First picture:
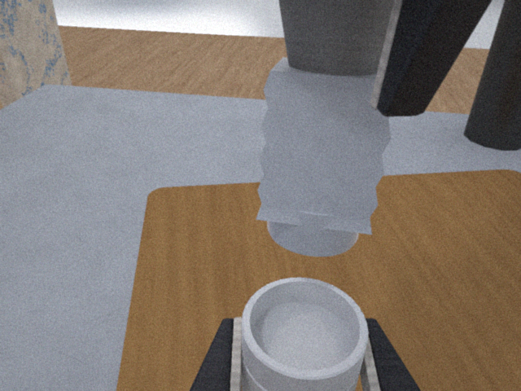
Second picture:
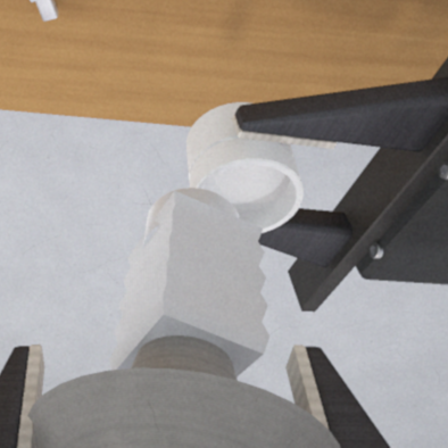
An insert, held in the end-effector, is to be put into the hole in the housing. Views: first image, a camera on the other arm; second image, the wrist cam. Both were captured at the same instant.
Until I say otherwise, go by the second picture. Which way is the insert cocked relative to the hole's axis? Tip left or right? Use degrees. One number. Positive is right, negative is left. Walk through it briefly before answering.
Tip at (193, 221)
50 mm back along its center line: (179, 427)
If it were straight, that would be at (214, 439)
The difference has a component of 30.8 px left
At about 5.94 px/mm, that's 30.8 / 5.94 = 5.2 mm
Its tail end leans asin(5.2 / 50) = 6° that way, so its tip points right
Answer: 6

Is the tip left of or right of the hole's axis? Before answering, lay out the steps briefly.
Tip at (193, 221), hole at (247, 200)
Gap along the axis ≈ 12.6 mm
Pushed straight in, it lands at (190, 183)
Its miss has a component of 54.0 px left
Scale that way ≈ 4.04 px/mm
Offset = 54.0 / 4.04 = 13.4 mm
Answer: Left

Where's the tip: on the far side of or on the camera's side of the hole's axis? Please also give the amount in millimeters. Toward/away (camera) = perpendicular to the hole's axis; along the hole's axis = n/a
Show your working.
The second picture: tip at (193, 221), hole at (247, 200)
The first picture: tip at (311, 232), hole at (304, 321)
Let g be the gap along the axis, d the offset away from the second picture's camera, and s the offset to the right in the second picture
s ≈ -13.3 mm
In the second picture it looks 2.6 mm out along the axis: 0.73 g + 0.68 d + 0.04 s = 2.6
In the first picture it looks 20.3 mm out along the axis: 0.65 g - 0.45 d - 0.61 s = 20.3
Solving: g = 12.6 mm, d = -8.9 mm
Answer: 8.9 mm to the camera's side

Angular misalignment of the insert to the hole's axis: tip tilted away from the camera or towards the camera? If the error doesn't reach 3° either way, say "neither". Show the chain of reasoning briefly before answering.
Tip at (193, 221)
50 mm back along its center line: (179, 427)
If it were straight, that would be at (214, 439)
The difference has a component of 11.4 px towards the camera
At about 2.59 px/mm, that's 11.4 / 2.59 = 4.4 mm
Its tail end leans asin(4.4 / 50) = 5° that way, so its tip points away from the camera
Answer: Away
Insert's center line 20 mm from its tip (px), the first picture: (321, 153)
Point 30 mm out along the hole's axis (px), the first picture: (317, 211)
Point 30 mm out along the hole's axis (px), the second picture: (265, 299)
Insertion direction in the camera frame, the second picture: [0.03, -0.69, 0.73]
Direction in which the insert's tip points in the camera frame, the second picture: [0.15, -0.63, 0.76]
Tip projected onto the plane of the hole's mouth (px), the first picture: (307, 271)

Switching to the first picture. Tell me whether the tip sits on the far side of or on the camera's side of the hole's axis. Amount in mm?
16.0 mm to the far side

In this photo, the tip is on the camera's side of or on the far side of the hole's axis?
Far side
